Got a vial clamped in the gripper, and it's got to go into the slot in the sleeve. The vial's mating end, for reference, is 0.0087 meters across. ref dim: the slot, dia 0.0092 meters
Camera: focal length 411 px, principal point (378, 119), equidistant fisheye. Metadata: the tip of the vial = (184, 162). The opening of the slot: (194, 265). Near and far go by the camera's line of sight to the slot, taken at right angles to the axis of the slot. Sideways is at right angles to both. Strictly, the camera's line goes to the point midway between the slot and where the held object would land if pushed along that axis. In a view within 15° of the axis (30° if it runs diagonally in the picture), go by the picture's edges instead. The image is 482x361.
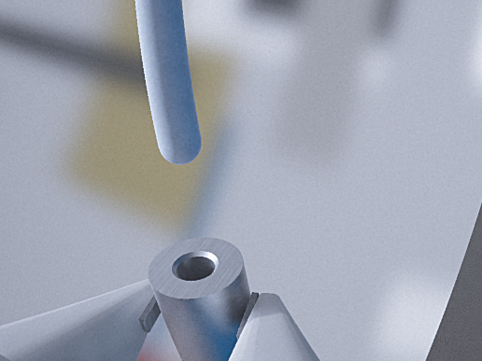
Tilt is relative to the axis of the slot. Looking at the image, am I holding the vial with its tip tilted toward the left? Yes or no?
No
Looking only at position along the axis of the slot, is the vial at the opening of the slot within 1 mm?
No
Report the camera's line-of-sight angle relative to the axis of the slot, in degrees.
54 degrees
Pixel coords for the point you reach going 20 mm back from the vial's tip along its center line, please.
(165, 60)
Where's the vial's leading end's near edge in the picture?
(185, 166)
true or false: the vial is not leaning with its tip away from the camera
true
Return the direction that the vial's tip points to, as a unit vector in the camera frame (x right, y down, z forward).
[0.05, 0.95, 0.30]
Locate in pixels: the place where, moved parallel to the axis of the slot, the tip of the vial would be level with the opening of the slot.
(207, 266)
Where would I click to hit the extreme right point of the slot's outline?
(214, 261)
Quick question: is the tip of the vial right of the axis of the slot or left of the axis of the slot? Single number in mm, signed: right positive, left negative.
2.7
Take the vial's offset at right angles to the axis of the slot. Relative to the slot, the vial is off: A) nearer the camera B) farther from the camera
A
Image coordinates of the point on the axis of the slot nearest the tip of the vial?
(170, 162)
